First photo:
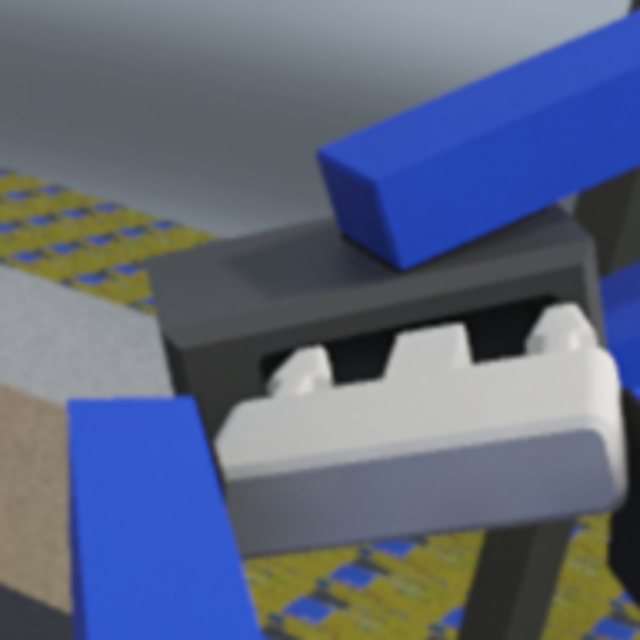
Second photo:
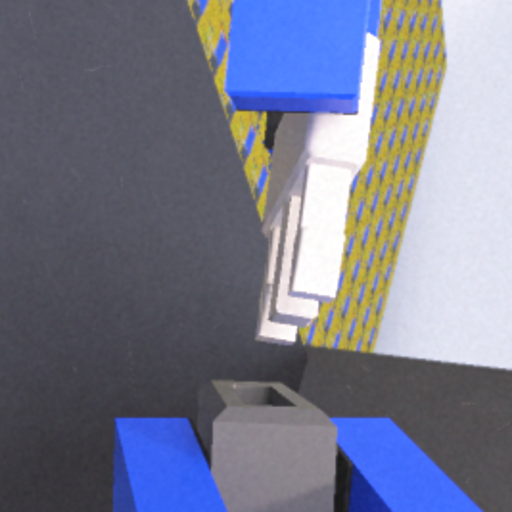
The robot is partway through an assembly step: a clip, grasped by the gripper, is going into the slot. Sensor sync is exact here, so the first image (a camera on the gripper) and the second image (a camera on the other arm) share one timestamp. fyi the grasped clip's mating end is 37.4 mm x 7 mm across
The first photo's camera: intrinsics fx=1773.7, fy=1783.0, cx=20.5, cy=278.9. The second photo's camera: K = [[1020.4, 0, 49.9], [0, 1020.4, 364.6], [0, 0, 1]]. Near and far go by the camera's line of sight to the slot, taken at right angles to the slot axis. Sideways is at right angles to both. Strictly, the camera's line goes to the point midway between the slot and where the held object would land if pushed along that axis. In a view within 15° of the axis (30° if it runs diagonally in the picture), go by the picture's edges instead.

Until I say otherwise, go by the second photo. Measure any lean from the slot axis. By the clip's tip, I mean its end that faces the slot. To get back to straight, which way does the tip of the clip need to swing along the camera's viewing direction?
Away from the camera
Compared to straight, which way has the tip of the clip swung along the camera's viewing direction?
Toward the camera
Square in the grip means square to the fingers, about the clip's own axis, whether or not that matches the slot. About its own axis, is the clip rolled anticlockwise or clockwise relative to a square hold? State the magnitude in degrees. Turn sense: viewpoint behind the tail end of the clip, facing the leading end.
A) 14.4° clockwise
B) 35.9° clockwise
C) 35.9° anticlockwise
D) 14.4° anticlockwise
D
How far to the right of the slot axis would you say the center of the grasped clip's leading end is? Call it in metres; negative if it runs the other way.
0.005
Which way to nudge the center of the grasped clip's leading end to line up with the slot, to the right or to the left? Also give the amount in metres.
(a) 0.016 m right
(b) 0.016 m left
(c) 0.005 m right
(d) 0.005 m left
d
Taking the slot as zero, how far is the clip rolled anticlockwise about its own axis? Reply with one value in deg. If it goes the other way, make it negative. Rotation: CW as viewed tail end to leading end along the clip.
3.1
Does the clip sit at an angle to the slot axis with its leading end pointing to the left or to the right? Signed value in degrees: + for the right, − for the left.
-5.0
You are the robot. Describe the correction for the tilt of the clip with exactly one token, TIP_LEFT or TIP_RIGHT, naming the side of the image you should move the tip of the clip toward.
TIP_RIGHT
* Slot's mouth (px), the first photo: (411, 353)
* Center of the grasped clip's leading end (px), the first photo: (437, 355)
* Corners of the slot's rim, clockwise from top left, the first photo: (256, 355), (559, 291), (567, 351), (268, 414)
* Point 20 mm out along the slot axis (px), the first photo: (448, 416)
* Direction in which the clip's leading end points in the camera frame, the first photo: [0.30, -0.26, 0.92]
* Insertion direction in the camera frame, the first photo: [-0.01, -0.33, 0.95]
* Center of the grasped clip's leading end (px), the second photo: (291, 320)
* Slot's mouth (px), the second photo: (259, 394)
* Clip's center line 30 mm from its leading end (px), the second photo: (313, 161)
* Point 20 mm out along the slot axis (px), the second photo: (264, 280)
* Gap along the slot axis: 0.013 m
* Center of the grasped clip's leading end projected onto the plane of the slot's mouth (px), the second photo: (287, 396)
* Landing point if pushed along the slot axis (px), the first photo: (413, 317)
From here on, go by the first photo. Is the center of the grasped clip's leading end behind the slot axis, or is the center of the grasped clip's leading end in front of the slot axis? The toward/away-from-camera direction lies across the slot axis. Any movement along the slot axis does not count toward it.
In front
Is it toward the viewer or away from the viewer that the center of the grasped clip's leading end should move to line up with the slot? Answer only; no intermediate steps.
Away
